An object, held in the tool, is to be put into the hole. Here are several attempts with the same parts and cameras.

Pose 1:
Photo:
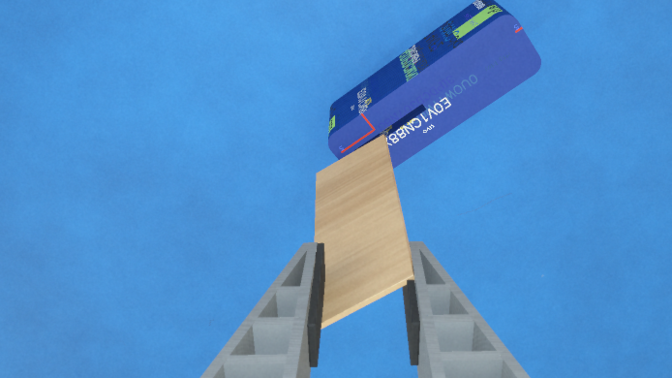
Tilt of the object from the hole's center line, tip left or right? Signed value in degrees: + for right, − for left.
-1
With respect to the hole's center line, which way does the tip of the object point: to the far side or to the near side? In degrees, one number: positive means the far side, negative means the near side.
-2
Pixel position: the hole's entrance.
(389,130)
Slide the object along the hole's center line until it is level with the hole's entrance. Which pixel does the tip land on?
(350,154)
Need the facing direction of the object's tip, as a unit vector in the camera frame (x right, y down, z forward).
[-0.08, -0.46, 0.89]
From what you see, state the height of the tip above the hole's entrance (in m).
0.001

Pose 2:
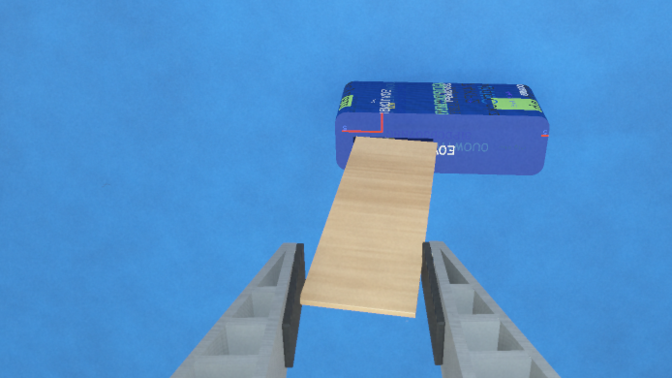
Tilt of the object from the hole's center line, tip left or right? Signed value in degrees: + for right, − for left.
6
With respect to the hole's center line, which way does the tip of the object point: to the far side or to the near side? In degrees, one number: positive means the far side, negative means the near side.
-6
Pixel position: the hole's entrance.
(393,140)
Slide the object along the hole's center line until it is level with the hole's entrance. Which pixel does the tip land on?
(396,129)
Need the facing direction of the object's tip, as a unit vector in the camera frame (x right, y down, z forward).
[0.15, -0.54, 0.83]
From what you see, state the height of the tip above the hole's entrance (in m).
0.012

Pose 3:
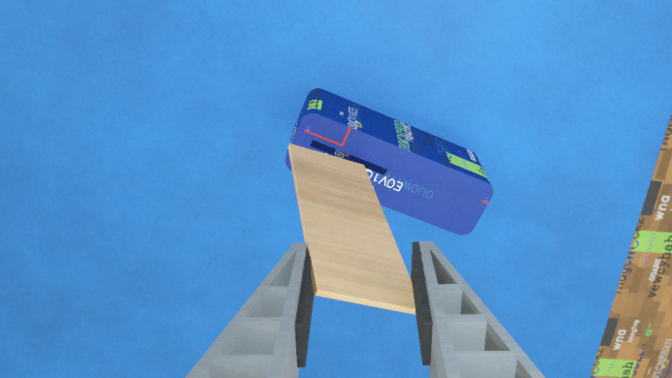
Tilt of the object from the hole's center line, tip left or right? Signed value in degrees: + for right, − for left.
-11
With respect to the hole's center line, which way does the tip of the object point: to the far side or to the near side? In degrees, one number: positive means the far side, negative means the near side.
-5
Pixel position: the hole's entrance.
(349,157)
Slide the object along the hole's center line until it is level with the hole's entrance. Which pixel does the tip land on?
(327,150)
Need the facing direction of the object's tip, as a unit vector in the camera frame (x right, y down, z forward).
[-0.22, -0.45, 0.87]
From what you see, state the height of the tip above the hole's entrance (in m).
0.007

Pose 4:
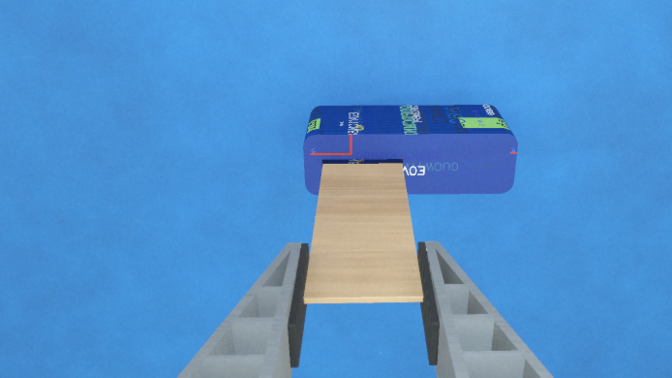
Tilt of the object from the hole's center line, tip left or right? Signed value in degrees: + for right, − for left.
0
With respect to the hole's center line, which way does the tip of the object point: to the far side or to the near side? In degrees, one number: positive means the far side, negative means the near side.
0
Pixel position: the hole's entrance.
(362,162)
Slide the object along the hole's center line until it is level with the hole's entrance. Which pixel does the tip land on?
(362,162)
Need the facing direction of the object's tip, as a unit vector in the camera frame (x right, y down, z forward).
[-0.03, -0.39, 0.92]
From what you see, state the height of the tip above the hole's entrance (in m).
0.003

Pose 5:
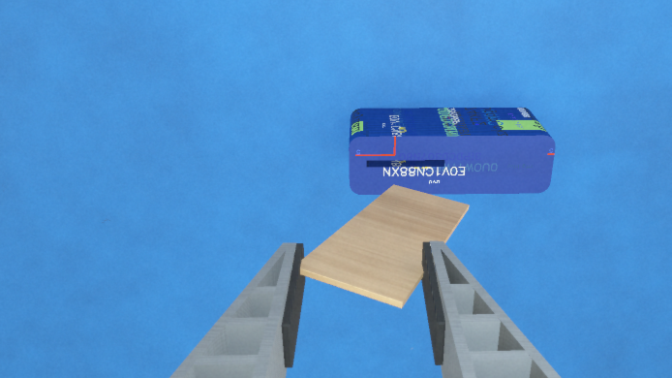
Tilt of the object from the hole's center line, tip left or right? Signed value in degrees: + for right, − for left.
19
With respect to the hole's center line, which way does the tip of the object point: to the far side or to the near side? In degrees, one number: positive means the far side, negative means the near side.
15
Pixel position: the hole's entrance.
(405,163)
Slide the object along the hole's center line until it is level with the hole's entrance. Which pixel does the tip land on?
(426,179)
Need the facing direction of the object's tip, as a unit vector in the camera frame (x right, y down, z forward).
[0.35, -0.21, 0.92]
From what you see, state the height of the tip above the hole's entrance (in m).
0.018

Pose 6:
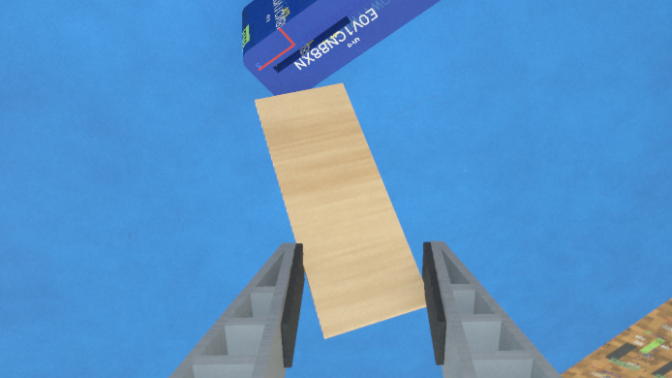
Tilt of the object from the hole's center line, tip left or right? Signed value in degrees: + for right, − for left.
-8
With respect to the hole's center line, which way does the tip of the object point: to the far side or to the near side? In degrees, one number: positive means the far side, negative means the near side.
-17
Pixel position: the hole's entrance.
(311,45)
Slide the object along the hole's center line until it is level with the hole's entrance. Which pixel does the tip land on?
(296,74)
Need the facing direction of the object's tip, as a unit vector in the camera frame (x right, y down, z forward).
[-0.33, -0.80, 0.51]
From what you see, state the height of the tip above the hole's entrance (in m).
0.014

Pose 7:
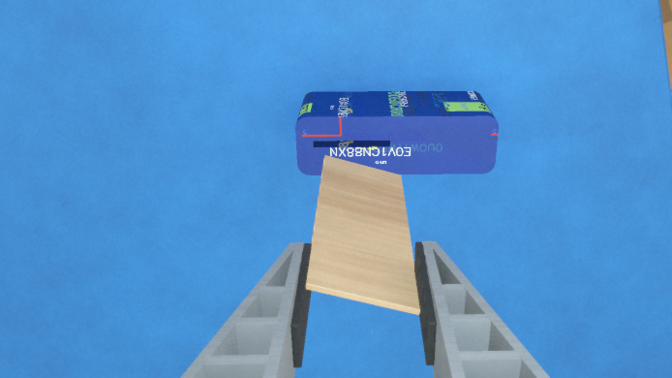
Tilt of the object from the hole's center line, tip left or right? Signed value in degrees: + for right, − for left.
0
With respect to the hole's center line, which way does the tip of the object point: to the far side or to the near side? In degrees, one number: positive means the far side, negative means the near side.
0
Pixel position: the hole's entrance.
(351,143)
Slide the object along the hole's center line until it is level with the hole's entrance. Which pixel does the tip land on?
(362,149)
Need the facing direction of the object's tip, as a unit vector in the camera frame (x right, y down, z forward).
[-0.03, -0.38, 0.92]
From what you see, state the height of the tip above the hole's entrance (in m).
0.021
